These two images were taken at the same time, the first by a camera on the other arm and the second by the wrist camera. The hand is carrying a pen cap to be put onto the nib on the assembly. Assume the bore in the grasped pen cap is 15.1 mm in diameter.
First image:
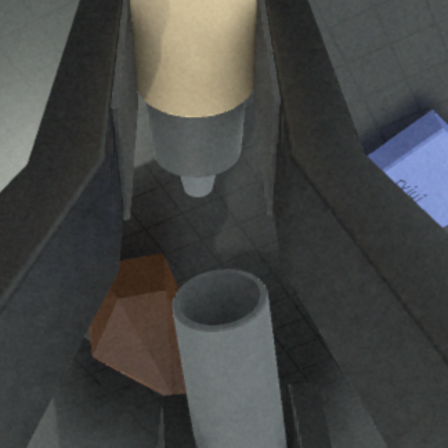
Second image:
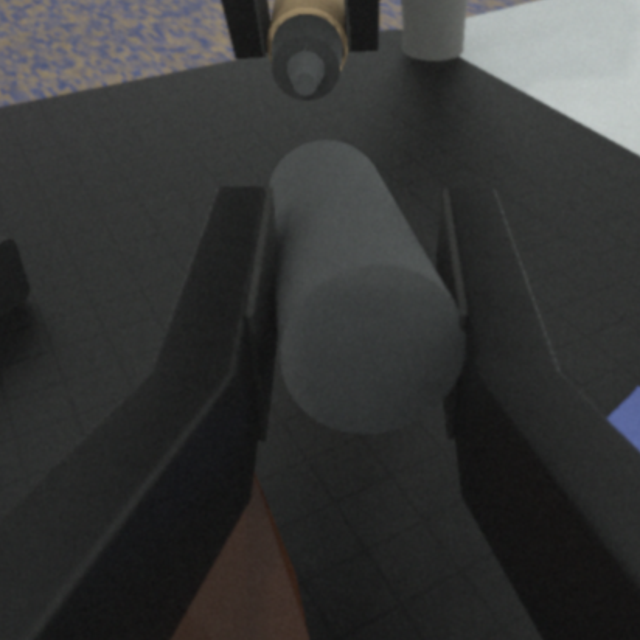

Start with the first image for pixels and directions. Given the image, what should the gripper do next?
Tilt the pen cap's tail end 7 degrees left and 13 degrees to the far side, pivoting on its leading end. Move the pen cap 3.4 mm left and 5.7 mm to the near side. Then guide it straight on.

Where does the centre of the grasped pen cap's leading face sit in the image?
(219, 297)

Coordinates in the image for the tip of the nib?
(198, 187)

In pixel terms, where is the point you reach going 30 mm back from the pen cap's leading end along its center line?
(238, 425)

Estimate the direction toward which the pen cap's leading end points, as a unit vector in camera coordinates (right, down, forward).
[-0.12, -0.95, -0.29]

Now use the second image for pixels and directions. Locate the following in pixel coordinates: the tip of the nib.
(304, 84)

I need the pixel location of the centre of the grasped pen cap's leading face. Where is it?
(325, 195)

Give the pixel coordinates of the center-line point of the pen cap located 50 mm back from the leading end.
(368, 332)

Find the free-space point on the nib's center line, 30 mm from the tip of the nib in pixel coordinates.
(299, 158)

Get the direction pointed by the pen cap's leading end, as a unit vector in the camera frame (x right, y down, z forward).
[-0.18, -0.32, 0.93]

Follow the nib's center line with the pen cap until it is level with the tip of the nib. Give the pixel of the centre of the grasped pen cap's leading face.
(326, 111)

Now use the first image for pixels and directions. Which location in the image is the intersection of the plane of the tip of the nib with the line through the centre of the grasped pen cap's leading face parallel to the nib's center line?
(219, 162)

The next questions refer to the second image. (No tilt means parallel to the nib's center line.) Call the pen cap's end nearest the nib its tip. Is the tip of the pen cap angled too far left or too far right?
Too far left

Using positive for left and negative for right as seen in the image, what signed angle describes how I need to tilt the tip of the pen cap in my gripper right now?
-5°
